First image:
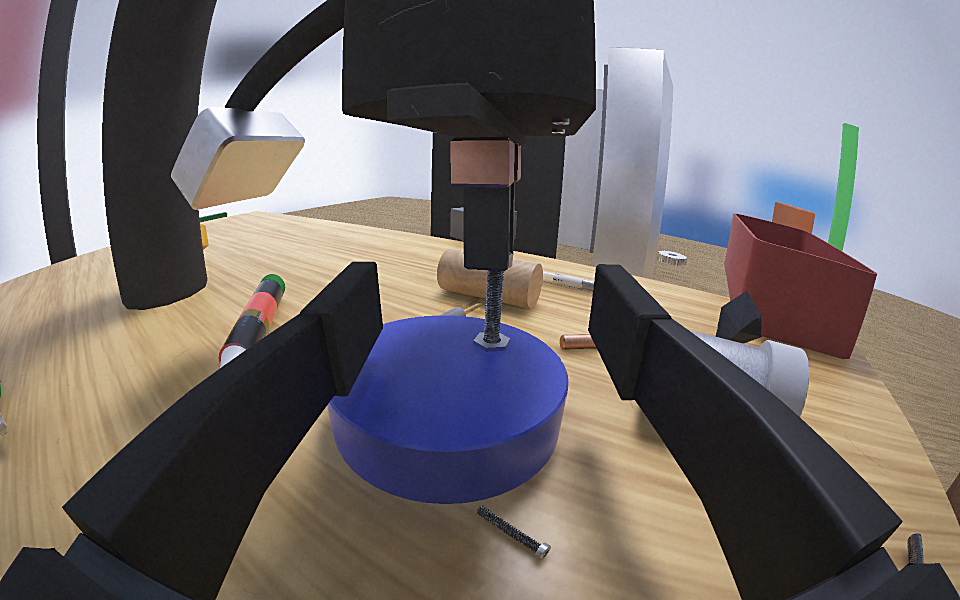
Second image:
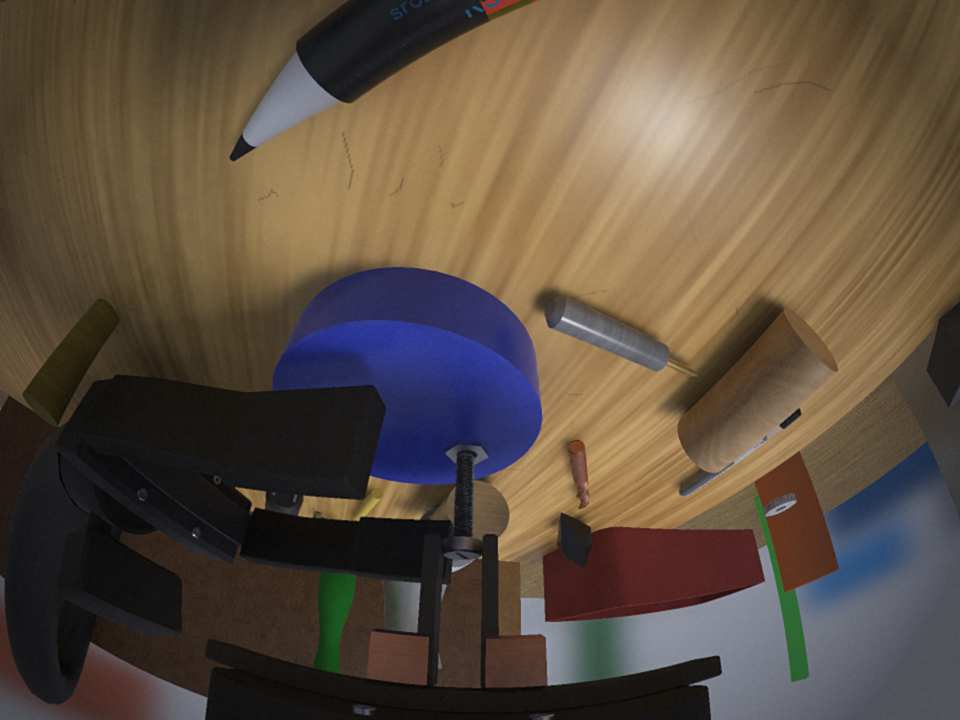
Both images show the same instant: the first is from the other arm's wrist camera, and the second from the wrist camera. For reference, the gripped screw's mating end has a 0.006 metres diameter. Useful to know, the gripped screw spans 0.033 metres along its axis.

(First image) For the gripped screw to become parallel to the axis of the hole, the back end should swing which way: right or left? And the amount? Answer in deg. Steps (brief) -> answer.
Leading end at (491, 337)
20 mm back along its center line: (494, 286)
If it were straight, that would be at (494, 287)
The difference has a component of 0.0 px right
At about 2.82 px/mm, that's 0.0 / 2.82 = 0.0 mm
Its back end leans asin(0.0 / 20) = 0° that way
=> 0°
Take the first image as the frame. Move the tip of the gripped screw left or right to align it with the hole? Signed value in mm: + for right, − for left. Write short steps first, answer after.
Leading end at (491, 337), hole at (492, 339)
Gap along the axis ≈ 1.1 mm
Pushed straight in, it lands at (491, 339)
Its miss has a component of 0.6 px left
Scale that way ≈ 2.66 px/mm
Offset = 0.6 / 2.66 = 0.2 mm
=> 0.2
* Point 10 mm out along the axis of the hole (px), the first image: (493, 315)
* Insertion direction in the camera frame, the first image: [-0.04, 0.93, 0.36]
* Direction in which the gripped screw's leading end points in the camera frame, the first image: [-0.04, 0.93, 0.36]
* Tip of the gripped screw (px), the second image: (465, 457)
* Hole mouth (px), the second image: (466, 455)
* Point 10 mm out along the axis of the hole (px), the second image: (465, 482)
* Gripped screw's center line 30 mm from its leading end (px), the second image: (462, 547)
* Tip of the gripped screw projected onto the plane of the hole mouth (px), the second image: (465, 454)
